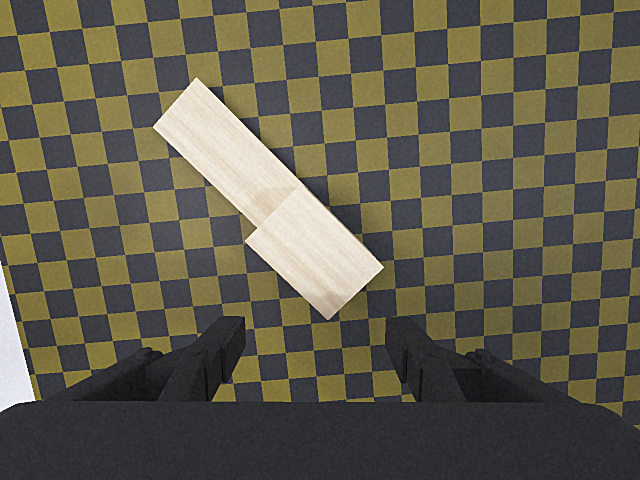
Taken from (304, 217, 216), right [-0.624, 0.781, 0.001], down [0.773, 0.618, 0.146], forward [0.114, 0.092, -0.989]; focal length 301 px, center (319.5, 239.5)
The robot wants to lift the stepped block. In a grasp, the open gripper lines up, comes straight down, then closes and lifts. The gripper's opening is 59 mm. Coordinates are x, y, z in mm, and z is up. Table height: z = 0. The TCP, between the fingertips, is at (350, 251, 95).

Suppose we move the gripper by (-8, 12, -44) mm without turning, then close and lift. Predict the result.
It slips out as the fingers close.

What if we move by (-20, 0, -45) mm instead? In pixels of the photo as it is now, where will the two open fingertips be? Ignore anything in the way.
(286, 268) and (391, 269)

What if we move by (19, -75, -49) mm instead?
(141, 240) and (244, 240)

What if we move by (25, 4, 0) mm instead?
(218, 378) and (354, 379)

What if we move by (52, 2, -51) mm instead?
(218, 358) and (314, 359)

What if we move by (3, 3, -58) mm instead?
(269, 295) and (364, 295)

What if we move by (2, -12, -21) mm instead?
(234, 300) and (355, 301)

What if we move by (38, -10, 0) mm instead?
(174, 382) and (310, 382)

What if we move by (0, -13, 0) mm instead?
(221, 312) and (361, 313)
